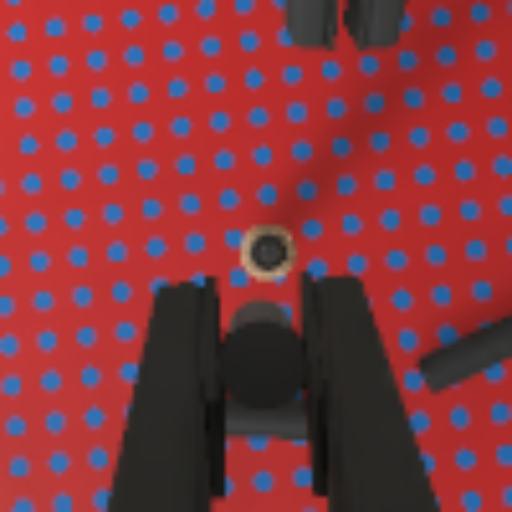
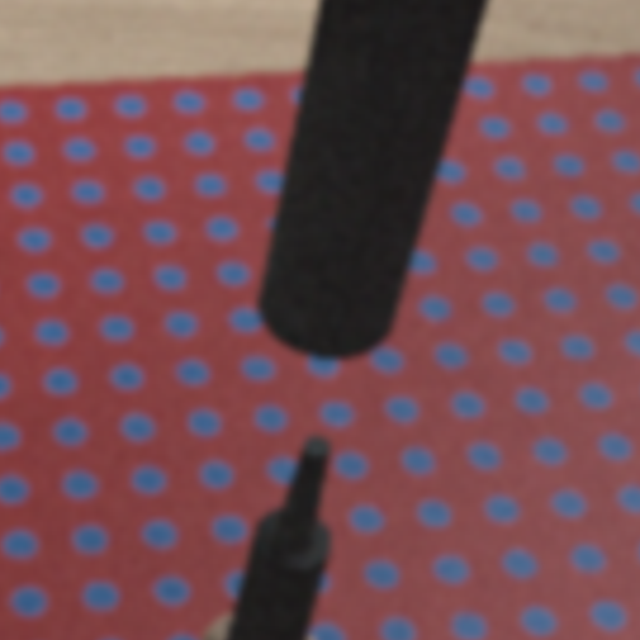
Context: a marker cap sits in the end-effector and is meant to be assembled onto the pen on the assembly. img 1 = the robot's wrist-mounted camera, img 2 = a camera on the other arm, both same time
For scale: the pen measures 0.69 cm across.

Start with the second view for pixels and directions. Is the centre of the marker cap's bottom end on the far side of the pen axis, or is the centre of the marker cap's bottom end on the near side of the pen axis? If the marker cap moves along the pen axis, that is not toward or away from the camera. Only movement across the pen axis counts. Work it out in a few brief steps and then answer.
Leading end at [325, 311], pen at [317, 445]
Gap along the axis ≈ 0.8 mm
Pushed straight on, it lands at [323, 319]
Its miss has a component of 124.0 px to the far side
Scale that way ≈ 9.7 px/mm
Offset = 124.0 / 9.7 = 12.8 mm
Answer: Far side
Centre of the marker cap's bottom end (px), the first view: [260, 332]
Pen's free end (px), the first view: [270, 253]
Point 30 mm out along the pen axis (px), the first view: [272, 256]
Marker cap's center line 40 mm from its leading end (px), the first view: [262, 358]
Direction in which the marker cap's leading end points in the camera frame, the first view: [0.05, 0.13, 0.99]
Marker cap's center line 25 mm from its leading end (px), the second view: [394, 35]
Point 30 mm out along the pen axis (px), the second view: [406, 113]
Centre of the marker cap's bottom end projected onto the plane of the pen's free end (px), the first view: [260, 332]
